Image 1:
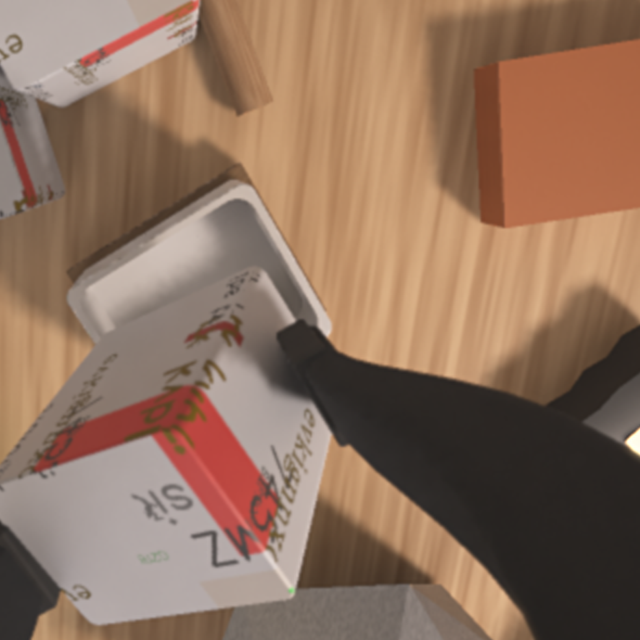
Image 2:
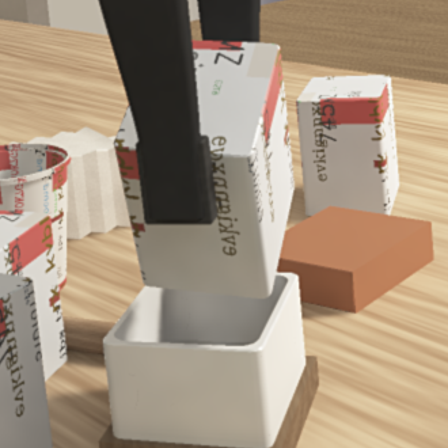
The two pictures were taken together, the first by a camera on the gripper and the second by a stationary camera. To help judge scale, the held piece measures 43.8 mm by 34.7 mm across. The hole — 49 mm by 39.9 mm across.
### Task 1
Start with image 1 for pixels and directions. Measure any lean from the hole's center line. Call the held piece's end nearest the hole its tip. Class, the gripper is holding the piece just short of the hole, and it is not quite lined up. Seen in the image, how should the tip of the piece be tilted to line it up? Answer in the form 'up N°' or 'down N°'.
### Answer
down 18°

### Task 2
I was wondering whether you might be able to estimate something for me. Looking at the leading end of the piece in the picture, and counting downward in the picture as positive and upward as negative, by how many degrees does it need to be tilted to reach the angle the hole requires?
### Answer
+18°

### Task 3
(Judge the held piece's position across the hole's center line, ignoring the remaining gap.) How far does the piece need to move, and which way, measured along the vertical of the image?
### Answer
7 mm toward the top

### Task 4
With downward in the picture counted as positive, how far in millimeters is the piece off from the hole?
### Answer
+7 mm

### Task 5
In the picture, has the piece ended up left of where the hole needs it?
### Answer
No

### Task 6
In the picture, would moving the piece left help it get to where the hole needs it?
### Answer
Yes

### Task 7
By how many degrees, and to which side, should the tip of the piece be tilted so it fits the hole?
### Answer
19° to the left
